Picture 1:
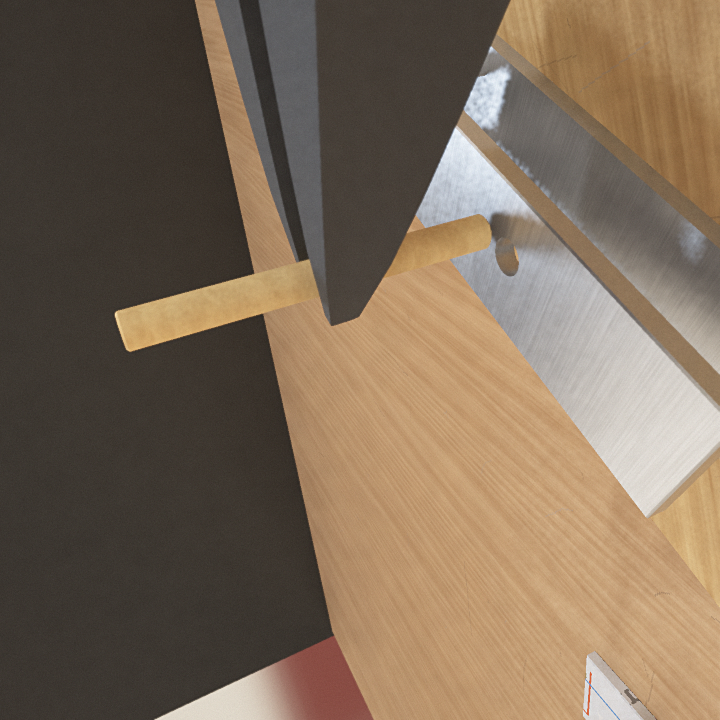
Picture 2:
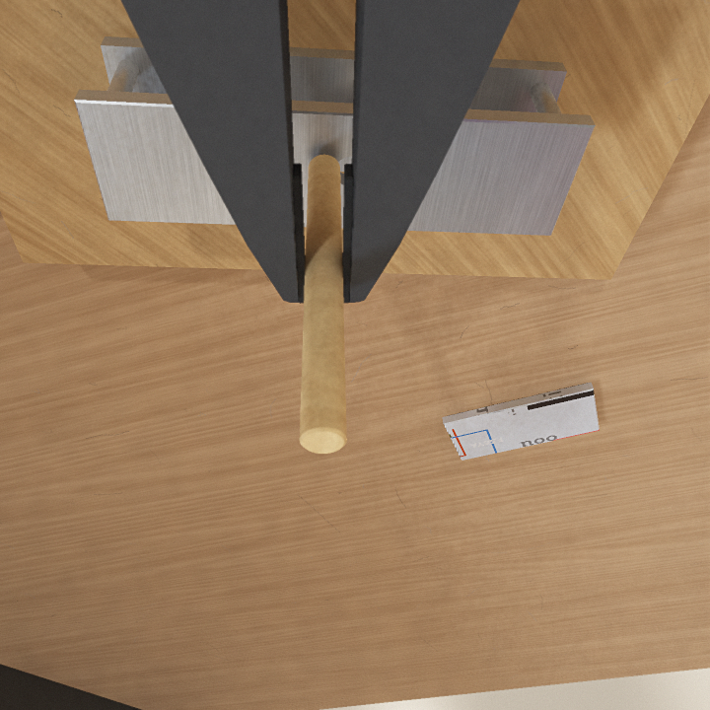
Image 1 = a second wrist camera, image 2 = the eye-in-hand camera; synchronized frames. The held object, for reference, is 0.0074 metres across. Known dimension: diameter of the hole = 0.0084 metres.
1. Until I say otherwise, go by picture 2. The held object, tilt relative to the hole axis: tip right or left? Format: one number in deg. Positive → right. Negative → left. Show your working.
Tip at (324, 167)
50 mm back along its center line: (323, 326)
If it were straight, that would be at (325, 326)
The difference has a component of 2.2 px left
At about 5.5 px/mm, that's 2.2 / 5.5 = 0.4 mm
Its back end leans asin(0.4 / 50) = 0° that way
=> 0

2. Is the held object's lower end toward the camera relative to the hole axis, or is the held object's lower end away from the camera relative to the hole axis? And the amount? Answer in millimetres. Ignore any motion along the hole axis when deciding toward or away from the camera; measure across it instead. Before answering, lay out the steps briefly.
Picture 2: tip at (324, 167), hole at (351, 171)
Picture 1: tip at (482, 231), hole at (506, 257)
Let g be the gap along the axis, d the offset away from picture 2's camera, and s the offset to the right in picture 2
s ≈ -6.4 mm
In picture 2 it looks -1.3 mm out along the axis: 0.56 g + 0.83 d + 0.03 s = -1.3
In picture 1 it looks 3.2 mm out along the axis: 0.85 g + 0.38 d - 0.37 s = 3.2
Solving: g = 2.3 mm, d = -2.9 mm
=> Toward, 2.9 mm
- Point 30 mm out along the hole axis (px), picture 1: (377, 296)
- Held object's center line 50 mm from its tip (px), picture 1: (254, 294)
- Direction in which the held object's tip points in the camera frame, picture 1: [0.91, -0.30, 0.29]
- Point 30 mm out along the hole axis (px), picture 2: (356, 255)
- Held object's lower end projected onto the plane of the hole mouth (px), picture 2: (324, 161)
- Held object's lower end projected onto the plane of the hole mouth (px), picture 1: (492, 228)

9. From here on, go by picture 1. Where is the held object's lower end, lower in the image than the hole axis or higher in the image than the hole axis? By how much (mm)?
Higher, 6.6 mm
